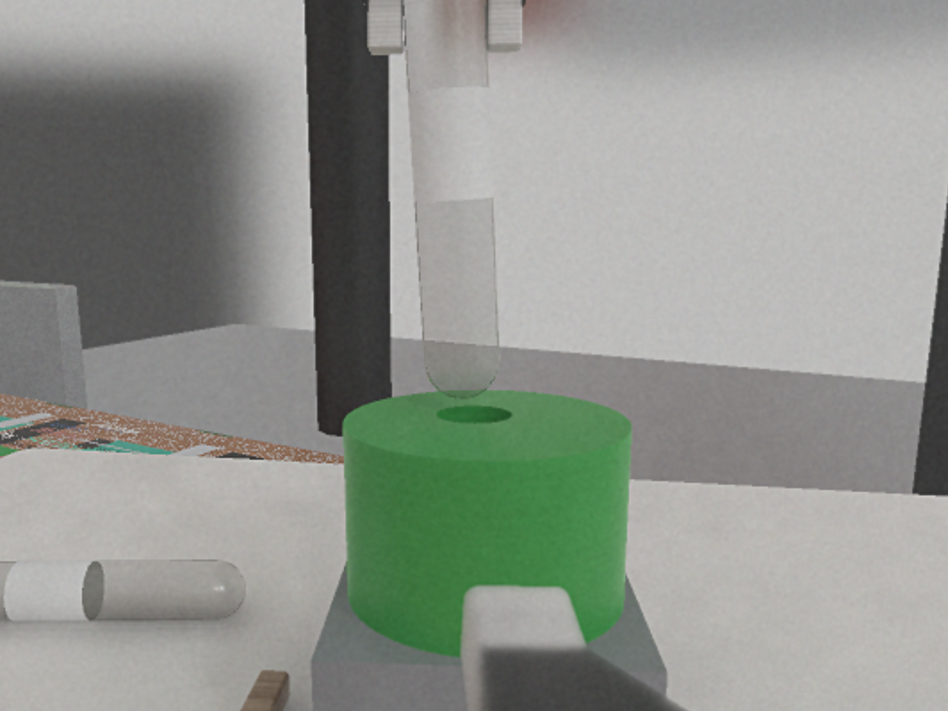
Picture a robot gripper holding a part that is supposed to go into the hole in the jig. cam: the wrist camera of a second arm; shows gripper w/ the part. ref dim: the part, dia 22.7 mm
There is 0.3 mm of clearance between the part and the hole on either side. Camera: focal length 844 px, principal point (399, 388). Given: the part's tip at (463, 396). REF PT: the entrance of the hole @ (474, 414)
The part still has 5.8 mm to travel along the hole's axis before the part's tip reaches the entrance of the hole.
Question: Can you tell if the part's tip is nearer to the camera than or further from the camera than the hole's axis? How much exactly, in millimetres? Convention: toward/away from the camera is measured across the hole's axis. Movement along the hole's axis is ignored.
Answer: Hard to tell from this view: somewhere between 7.0 mm nearer and 3.0 mm further. A closer look or another angle would help.
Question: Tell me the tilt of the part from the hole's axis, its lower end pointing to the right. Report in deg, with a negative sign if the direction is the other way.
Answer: 3
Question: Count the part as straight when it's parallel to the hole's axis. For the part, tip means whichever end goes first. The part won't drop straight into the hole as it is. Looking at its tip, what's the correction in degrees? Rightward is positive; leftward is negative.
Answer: -3°
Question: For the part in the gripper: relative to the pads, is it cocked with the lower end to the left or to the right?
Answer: Right
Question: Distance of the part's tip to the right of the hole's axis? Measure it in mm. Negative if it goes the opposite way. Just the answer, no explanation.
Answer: -3.3
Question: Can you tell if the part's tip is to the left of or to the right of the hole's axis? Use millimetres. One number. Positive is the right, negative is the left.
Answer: -3.3
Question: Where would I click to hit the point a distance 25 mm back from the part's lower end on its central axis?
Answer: (459, 315)
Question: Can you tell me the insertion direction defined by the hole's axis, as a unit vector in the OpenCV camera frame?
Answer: [0.01, 0.98, 0.21]
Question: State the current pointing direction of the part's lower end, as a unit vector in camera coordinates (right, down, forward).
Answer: [0.07, 0.97, 0.24]
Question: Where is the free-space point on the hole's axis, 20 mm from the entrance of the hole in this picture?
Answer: (474, 349)
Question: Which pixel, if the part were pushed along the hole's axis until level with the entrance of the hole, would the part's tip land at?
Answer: (463, 415)
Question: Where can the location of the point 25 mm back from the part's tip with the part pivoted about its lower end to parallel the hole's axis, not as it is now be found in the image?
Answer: (463, 315)
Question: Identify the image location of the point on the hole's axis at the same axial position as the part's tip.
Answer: (474, 395)
